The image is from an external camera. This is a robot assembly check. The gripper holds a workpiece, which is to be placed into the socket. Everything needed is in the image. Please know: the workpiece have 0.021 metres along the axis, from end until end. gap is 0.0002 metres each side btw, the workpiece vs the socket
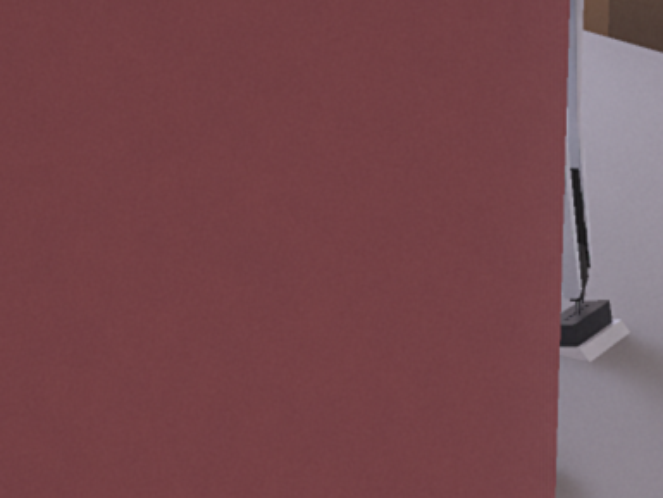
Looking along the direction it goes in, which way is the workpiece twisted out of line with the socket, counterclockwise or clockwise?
It's twisted 18° counterclockwise out of line.
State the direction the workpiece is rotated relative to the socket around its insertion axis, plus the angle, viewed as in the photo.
counterclockwise, 18°
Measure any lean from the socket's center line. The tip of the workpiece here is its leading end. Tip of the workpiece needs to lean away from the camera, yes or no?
No
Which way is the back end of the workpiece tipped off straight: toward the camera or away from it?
The back end is tipped toward the camera.
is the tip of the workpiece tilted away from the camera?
yes
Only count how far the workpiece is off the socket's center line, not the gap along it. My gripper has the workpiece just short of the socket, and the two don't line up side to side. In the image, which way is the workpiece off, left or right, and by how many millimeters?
Right, 2 mm
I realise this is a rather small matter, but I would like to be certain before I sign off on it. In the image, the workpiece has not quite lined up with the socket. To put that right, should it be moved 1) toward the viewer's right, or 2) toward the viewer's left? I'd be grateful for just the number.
2
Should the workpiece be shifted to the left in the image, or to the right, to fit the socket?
It should be shifted to the left.
